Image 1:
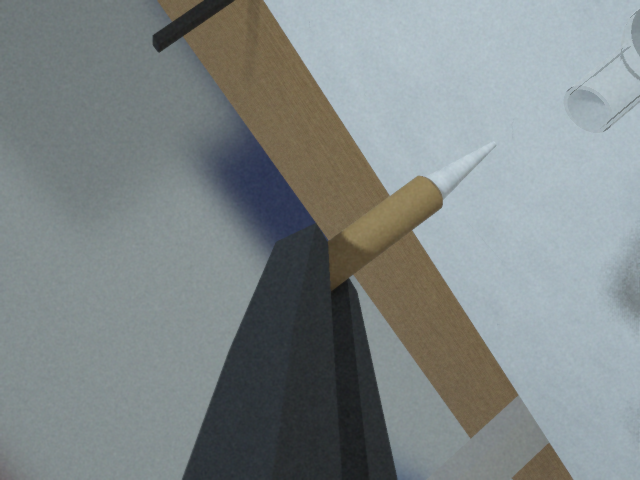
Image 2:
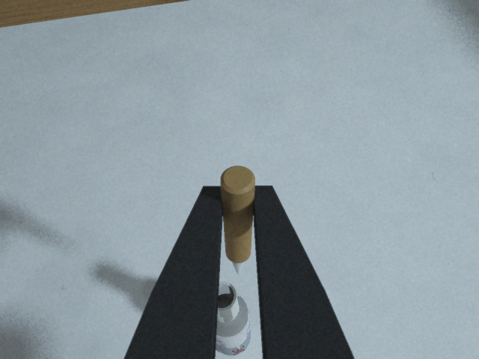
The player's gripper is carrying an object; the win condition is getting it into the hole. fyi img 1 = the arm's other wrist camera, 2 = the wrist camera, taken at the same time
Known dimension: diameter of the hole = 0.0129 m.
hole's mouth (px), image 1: [587, 109]
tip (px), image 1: [494, 143]
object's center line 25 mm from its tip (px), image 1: [421, 198]
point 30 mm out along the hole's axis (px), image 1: [509, 174]
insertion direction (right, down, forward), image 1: [0.77, -0.62, 0.14]
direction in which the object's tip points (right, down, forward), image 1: [0.80, -0.58, 0.16]
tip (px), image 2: [238, 272]
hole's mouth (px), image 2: [221, 295]
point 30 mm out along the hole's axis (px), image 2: [216, 274]
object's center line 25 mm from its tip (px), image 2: [238, 248]
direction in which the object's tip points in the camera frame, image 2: [0.01, 0.57, 0.82]
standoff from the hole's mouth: 30.2 mm
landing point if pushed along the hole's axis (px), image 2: [241, 294]
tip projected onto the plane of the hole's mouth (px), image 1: [575, 77]
